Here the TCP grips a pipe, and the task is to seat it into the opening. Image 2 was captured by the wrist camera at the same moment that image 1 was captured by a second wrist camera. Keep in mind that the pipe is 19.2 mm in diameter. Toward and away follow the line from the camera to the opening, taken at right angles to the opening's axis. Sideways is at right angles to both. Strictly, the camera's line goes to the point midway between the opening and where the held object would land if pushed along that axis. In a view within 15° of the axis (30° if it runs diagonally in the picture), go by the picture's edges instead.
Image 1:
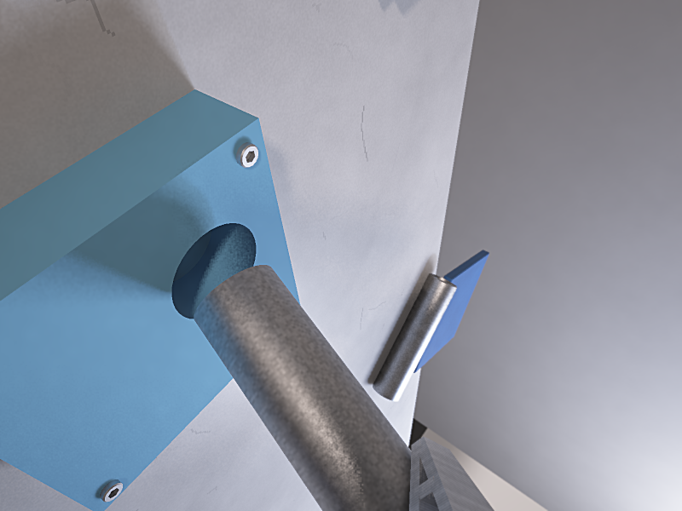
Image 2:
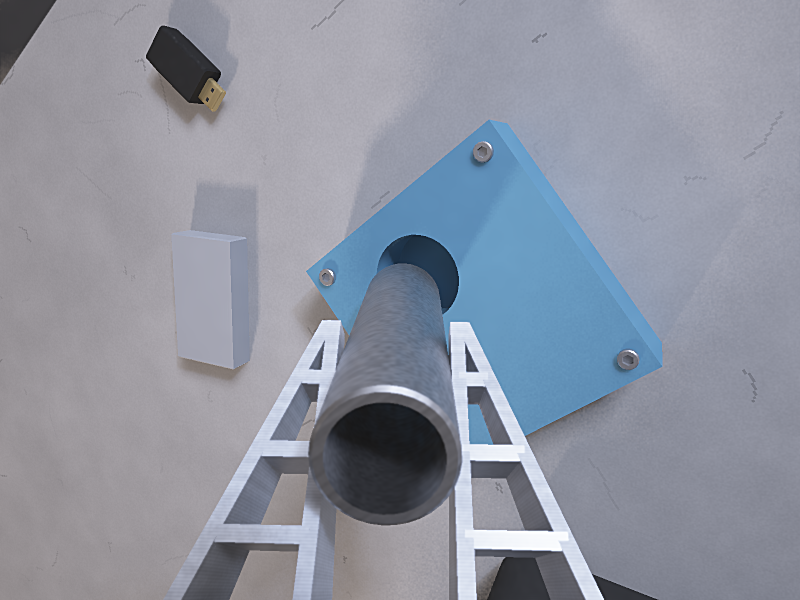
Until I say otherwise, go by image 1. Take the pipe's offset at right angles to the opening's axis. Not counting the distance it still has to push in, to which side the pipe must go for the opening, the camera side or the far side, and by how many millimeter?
To the far side, 3.2 mm.
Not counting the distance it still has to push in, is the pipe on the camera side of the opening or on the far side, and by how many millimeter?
On the camera side, 3.2 mm.
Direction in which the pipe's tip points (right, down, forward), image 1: [-0.61, -0.74, 0.29]
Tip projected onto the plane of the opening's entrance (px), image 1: (204, 274)
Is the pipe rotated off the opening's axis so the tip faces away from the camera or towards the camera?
Towards
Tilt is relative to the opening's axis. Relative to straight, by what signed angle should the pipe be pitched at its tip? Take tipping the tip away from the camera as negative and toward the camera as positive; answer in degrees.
-12°
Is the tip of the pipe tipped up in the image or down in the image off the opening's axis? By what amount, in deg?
18° up
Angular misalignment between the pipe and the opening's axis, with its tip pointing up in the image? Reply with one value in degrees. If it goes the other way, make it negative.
18
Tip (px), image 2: (402, 299)
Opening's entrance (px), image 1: (217, 272)
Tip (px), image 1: (234, 295)
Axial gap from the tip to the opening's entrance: 9.6 mm
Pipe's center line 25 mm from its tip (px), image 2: (399, 327)
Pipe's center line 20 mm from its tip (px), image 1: (289, 371)
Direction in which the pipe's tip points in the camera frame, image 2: [0.03, -0.24, 0.97]
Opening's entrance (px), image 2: (416, 278)
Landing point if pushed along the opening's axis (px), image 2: (416, 292)
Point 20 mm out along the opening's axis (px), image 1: (281, 315)
